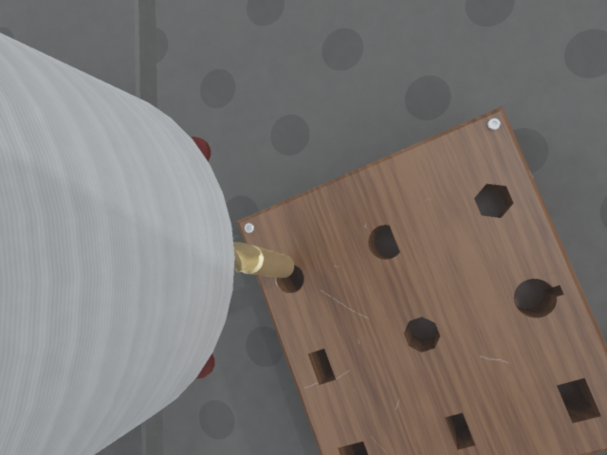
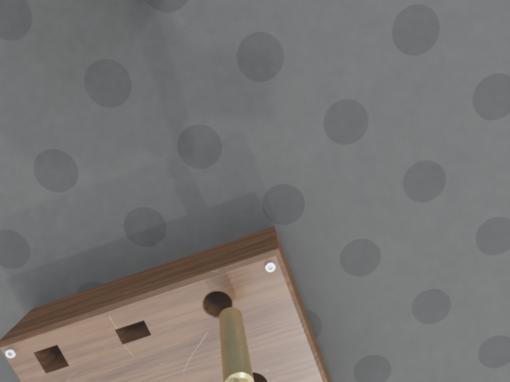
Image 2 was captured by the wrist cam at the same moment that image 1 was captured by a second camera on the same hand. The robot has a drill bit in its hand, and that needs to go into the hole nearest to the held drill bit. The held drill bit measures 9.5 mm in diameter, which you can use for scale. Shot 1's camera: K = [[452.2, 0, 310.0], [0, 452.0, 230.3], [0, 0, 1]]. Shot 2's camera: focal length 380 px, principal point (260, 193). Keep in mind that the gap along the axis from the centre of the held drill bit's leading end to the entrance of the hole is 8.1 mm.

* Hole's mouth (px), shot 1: (289, 278)
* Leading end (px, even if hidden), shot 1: (283, 266)
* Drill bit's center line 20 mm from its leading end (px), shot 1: (266, 262)
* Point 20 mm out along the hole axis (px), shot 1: (272, 283)
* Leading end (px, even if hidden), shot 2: (230, 316)
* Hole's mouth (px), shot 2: (217, 304)
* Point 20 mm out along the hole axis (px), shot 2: (212, 333)
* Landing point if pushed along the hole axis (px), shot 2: (231, 305)
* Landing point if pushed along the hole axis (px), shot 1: (289, 264)

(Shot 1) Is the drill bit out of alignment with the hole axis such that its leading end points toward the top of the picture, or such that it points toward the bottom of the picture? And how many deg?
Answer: 7° down

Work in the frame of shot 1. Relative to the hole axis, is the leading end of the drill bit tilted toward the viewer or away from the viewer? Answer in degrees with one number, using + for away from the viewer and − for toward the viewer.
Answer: +3

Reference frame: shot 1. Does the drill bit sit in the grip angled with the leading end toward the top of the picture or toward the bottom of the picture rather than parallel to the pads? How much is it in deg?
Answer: 8° down

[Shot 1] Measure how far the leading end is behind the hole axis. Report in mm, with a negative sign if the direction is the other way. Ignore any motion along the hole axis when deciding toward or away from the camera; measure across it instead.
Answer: -2

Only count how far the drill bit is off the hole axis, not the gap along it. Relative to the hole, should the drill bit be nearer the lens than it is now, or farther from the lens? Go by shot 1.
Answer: Farther
